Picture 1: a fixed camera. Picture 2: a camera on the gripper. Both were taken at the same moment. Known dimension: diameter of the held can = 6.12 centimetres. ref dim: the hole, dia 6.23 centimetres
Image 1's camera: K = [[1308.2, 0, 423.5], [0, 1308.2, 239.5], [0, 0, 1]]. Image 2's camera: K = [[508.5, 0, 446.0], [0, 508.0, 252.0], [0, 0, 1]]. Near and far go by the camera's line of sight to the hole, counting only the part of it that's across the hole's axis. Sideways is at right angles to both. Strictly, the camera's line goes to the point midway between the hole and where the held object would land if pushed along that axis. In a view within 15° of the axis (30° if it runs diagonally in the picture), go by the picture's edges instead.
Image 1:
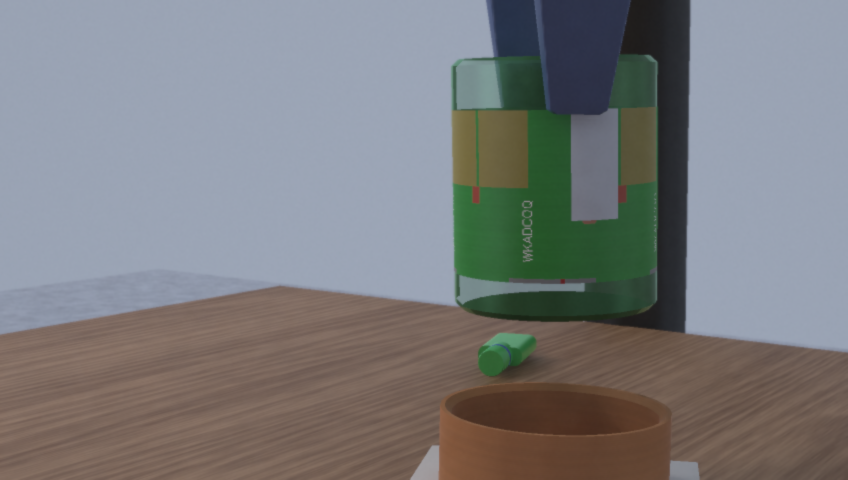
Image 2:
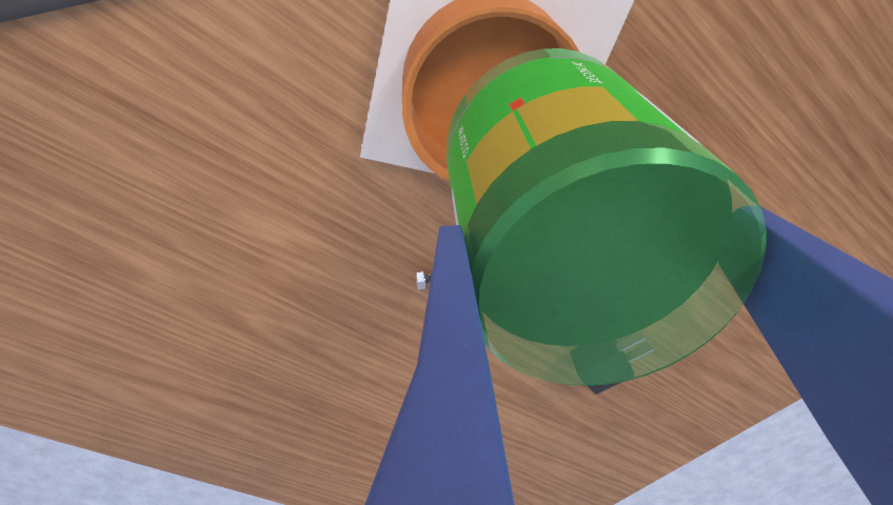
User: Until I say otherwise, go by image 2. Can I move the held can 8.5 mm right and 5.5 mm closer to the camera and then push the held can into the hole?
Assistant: Not yet. That move goes the wrong way. Swing the held can's tail end 2° farther from the camera, pivoting on its leading end. Shift the held can 8.5 mm left and 5.5 mm closer to the camera. Then push it straight in.
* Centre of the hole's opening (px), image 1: (555, 407)
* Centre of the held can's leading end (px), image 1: (555, 305)
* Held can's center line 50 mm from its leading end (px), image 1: (553, 141)
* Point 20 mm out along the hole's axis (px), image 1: (557, 341)
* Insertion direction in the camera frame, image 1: [-0.02, 0.99, 0.11]
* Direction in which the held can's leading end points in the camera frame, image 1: [0.02, 0.99, 0.11]
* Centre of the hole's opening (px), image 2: (496, 108)
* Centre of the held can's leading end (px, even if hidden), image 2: (539, 145)
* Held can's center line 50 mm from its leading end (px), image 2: (583, 227)
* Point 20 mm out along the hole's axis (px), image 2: (504, 131)
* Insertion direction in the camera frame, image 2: [-0.07, -0.60, 0.80]
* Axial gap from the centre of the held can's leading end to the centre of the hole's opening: 29.2 mm
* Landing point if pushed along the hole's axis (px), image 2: (522, 111)
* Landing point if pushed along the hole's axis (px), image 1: (552, 399)
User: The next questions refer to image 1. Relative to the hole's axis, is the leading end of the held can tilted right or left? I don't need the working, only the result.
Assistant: Right
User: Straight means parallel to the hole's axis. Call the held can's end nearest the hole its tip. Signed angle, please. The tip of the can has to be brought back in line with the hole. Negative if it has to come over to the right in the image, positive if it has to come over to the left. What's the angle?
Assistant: 2°
